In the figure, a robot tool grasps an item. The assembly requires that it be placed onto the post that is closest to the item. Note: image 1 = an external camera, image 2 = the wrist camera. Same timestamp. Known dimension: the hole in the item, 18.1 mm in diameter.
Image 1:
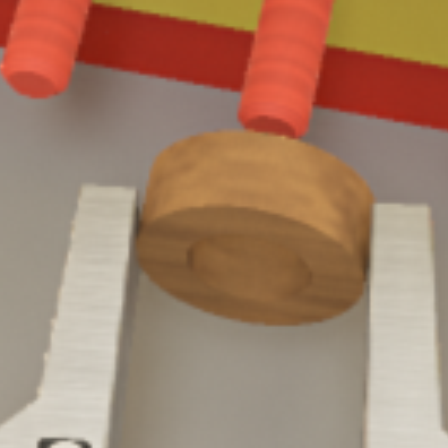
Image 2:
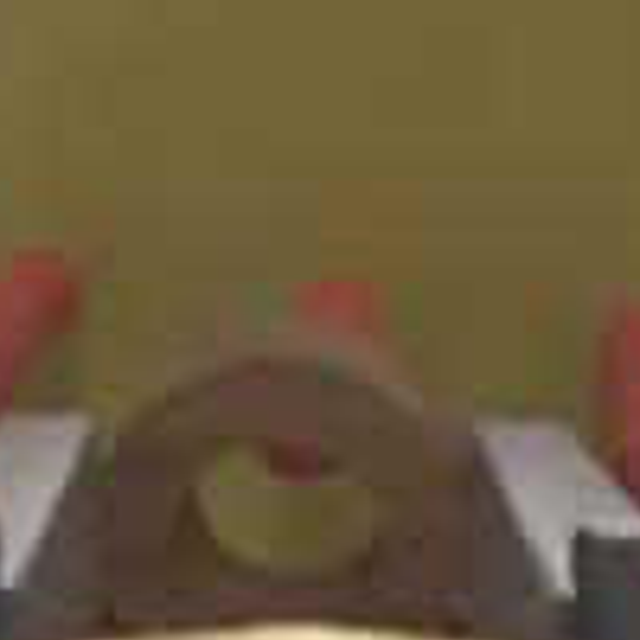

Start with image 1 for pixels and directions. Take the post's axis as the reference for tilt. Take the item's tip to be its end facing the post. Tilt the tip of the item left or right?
Right

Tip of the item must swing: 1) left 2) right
2

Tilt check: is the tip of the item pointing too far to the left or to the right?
left
